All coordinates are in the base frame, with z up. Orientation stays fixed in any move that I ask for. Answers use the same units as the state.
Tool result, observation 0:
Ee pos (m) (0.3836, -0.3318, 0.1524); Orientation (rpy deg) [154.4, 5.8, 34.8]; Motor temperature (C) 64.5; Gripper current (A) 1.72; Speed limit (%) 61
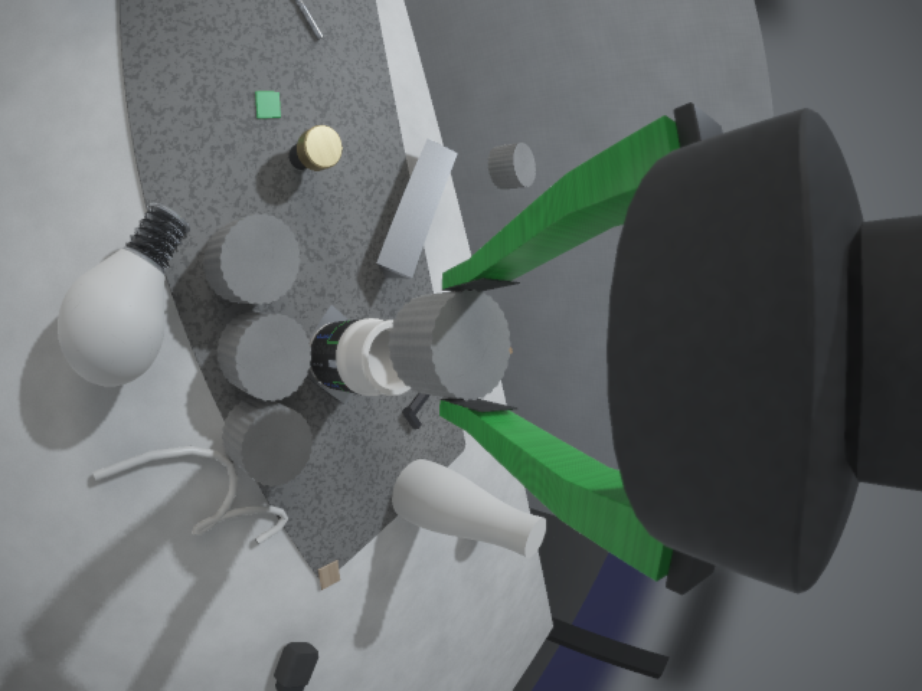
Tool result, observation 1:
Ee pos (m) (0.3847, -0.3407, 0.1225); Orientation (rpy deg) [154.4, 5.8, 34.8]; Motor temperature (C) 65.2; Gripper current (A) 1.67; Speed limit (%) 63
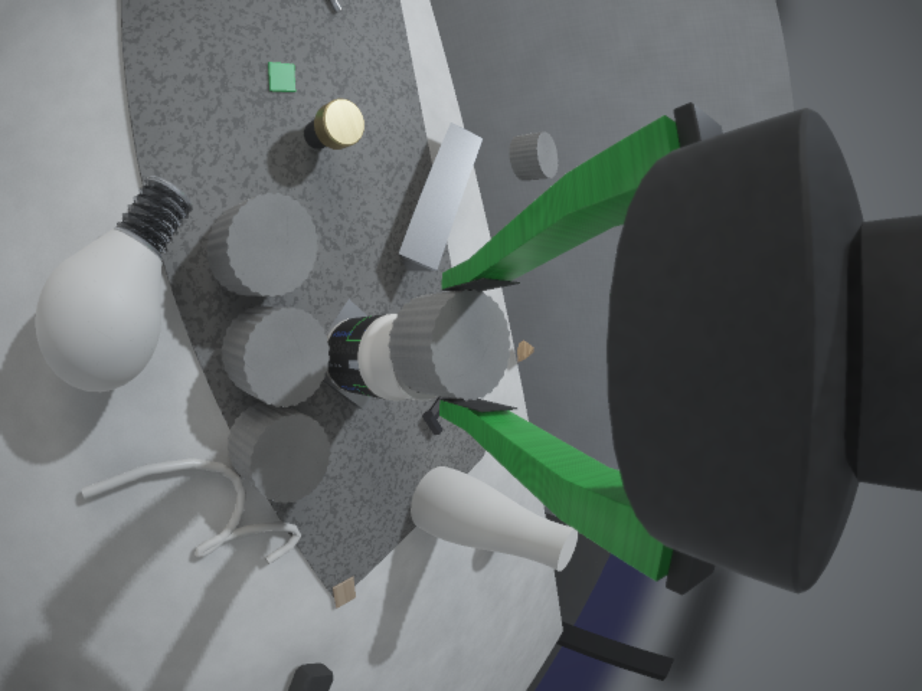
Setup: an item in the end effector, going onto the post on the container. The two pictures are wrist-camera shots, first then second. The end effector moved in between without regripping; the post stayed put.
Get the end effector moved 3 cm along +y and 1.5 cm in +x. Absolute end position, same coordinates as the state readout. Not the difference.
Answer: (0.3997, -0.3107, 0.1225)
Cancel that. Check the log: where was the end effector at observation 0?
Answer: (0.3836, -0.3318, 0.1524)
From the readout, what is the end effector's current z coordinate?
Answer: 0.1225 m
